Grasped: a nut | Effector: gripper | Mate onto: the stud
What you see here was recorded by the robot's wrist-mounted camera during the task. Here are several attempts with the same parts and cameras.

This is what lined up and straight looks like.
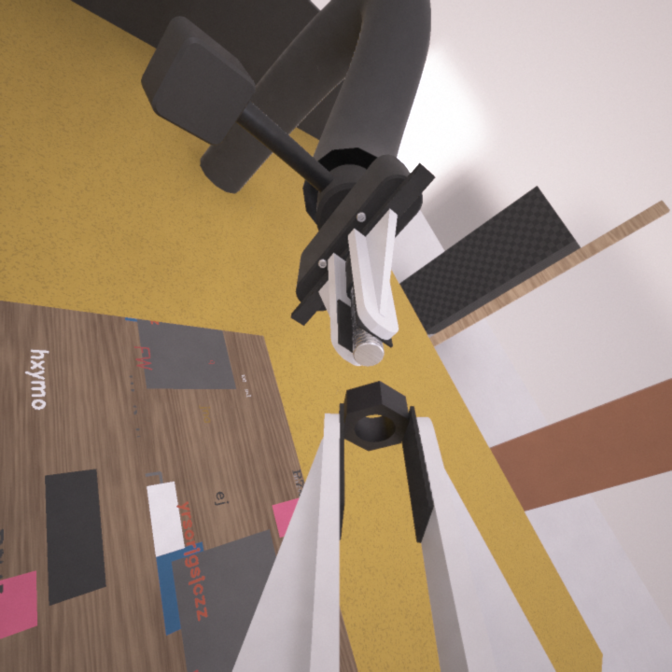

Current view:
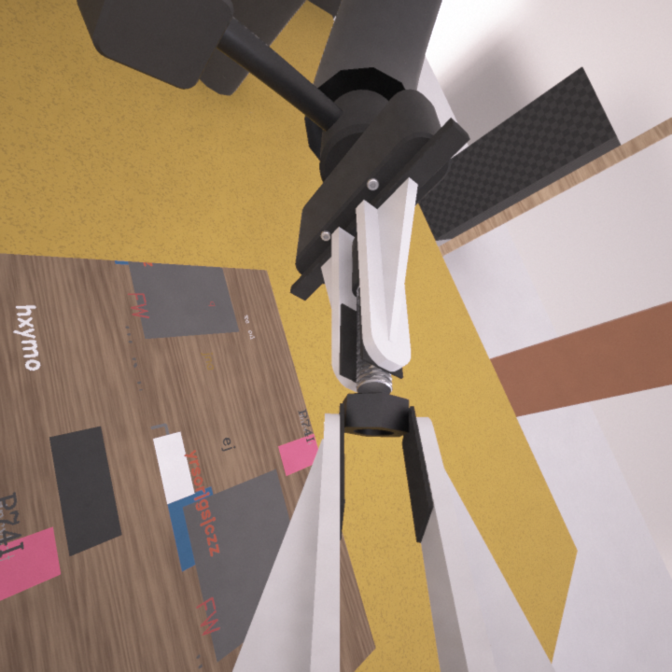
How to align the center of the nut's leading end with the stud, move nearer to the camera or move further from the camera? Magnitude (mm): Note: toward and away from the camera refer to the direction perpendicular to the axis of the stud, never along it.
0 mm
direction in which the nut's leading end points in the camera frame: [0.07, -0.93, 0.37]

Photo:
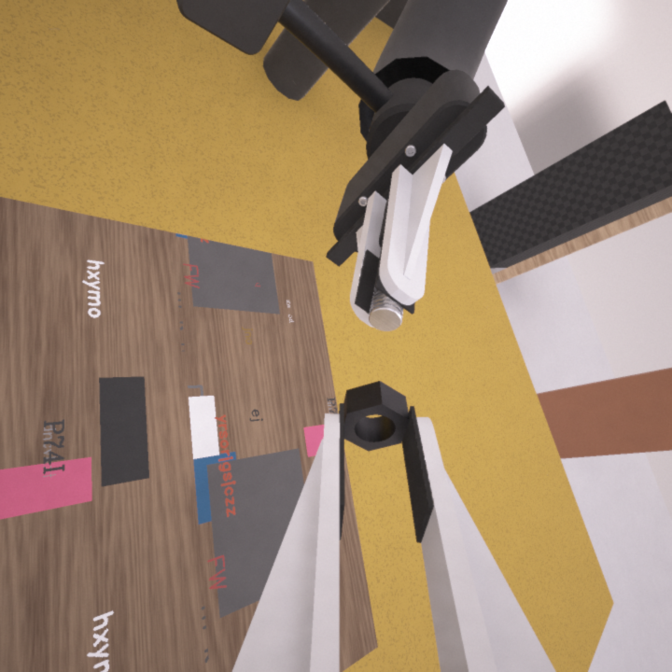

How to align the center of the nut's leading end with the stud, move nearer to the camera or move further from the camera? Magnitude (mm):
nearer, 13 mm
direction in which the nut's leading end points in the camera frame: [0.01, -0.60, 0.80]

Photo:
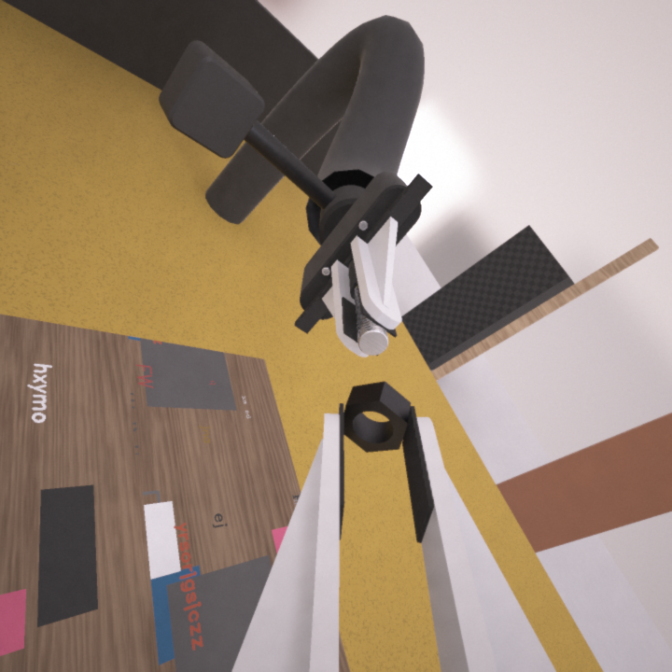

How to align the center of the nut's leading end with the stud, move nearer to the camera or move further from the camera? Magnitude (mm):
nearer, 5 mm
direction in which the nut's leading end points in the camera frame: [0.26, -0.48, 0.84]

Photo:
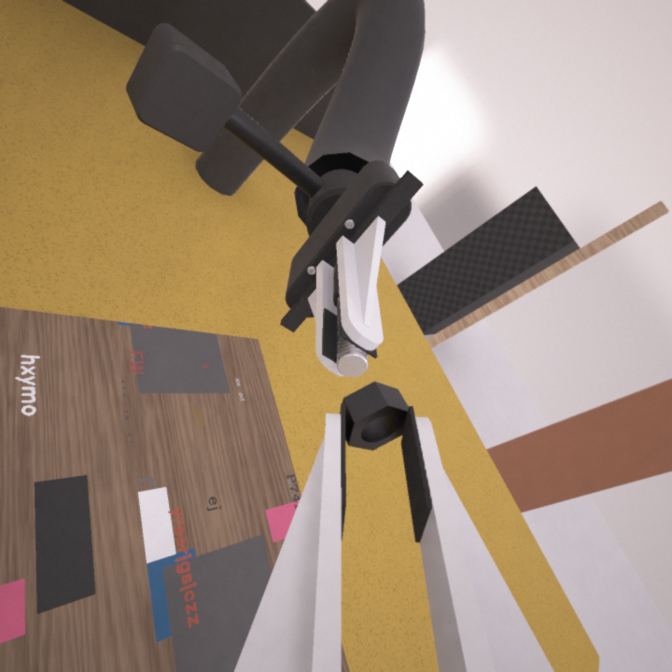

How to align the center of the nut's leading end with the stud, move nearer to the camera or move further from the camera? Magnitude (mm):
further, 3 mm
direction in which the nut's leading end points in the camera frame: [-0.32, -0.63, 0.71]

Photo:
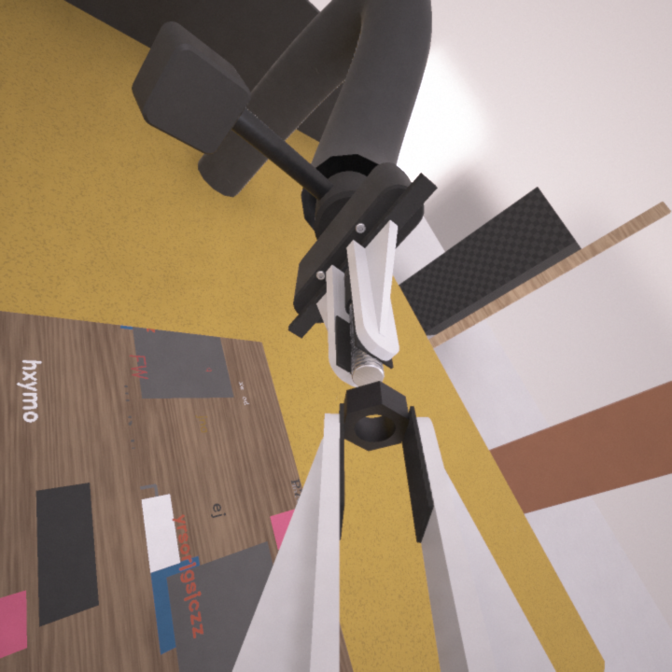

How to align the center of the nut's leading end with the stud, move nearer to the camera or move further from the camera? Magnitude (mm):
further, 2 mm
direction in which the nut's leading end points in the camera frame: [0.01, -0.60, 0.80]

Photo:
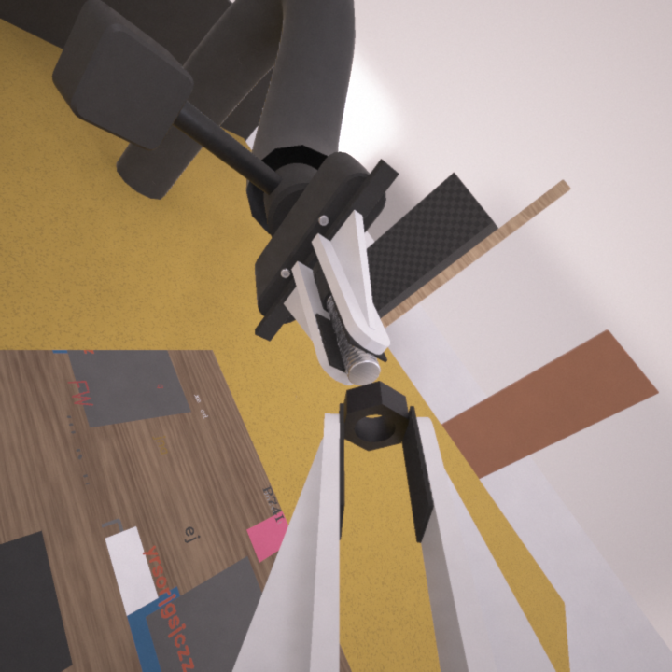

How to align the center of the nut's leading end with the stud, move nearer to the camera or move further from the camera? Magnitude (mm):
nearer, 3 mm
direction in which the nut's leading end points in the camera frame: [0.01, -0.60, 0.80]

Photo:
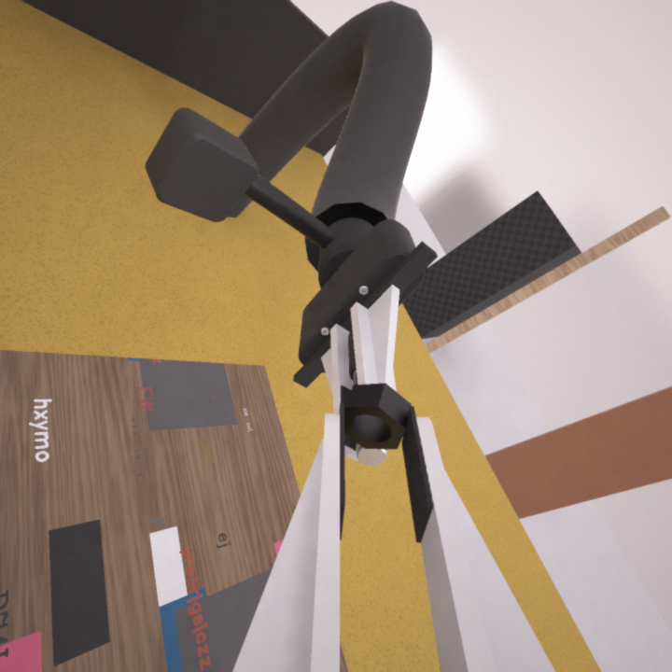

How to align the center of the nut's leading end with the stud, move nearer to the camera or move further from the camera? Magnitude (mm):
further, 32 mm
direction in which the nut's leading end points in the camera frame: [0.31, -0.60, 0.73]
